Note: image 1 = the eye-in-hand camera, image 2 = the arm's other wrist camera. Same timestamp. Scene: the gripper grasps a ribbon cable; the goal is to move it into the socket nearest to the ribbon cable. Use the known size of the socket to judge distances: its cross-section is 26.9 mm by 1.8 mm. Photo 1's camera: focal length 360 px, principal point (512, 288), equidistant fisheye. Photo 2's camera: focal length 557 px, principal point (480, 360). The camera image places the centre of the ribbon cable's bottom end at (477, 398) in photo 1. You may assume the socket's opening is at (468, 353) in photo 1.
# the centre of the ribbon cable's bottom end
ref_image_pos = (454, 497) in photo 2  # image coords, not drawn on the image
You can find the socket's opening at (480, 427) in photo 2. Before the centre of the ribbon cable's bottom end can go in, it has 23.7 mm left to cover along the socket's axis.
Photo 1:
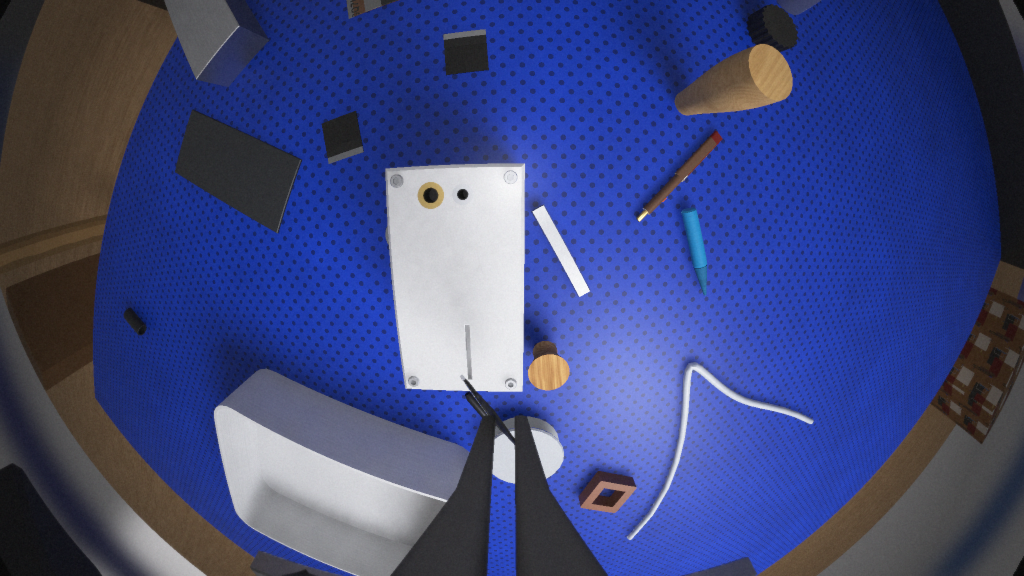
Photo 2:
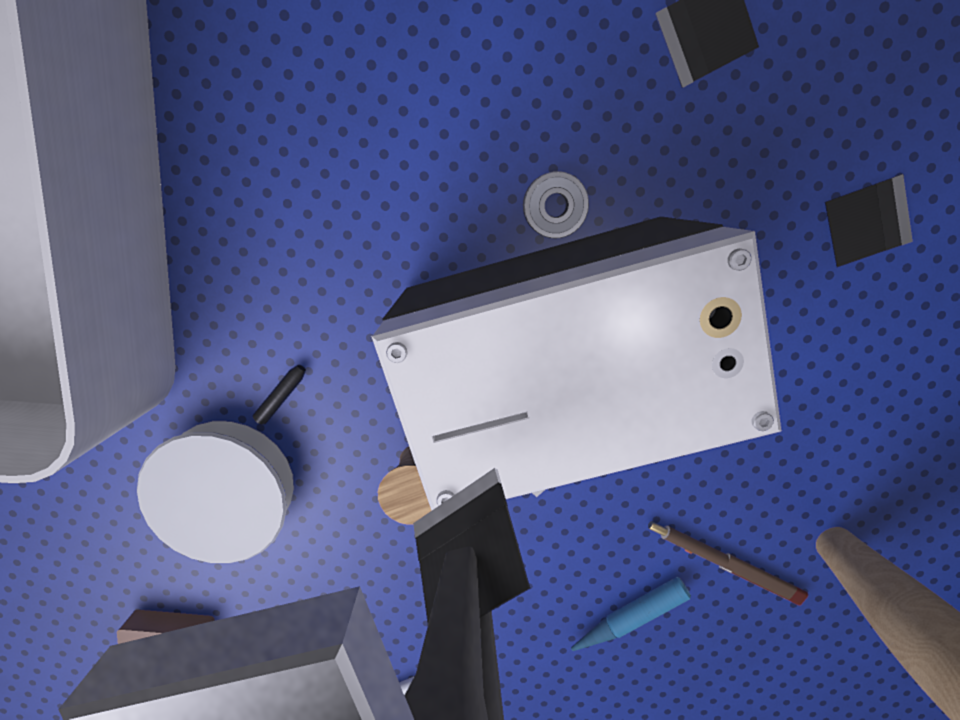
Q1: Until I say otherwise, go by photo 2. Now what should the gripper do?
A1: Tilt the ribbon cable's rear end 13 degrees left and 25 degrees to the near side, pivoting on its leading end. Roll it 27 degrees clockwise, as seen from its rear end. Shift the ribbon cable 5.8 mm right and 7.9 mm to the near side. Then guide it straight in.

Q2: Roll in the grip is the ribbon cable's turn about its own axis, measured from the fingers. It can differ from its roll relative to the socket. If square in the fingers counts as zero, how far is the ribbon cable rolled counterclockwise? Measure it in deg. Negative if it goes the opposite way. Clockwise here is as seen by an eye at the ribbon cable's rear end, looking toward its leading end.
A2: 28
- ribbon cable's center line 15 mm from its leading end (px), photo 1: (493, 416)
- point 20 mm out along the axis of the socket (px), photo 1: (462, 376)
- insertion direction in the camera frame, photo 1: [0.00, -0.29, 0.96]
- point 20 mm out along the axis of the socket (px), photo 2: (480, 460)
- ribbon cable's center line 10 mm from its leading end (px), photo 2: (461, 534)
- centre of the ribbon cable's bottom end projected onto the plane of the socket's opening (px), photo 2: (457, 452)
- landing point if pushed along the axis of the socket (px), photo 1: (481, 369)

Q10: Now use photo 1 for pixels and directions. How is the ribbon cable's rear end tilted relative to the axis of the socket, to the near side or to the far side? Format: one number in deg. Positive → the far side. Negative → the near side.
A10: -11
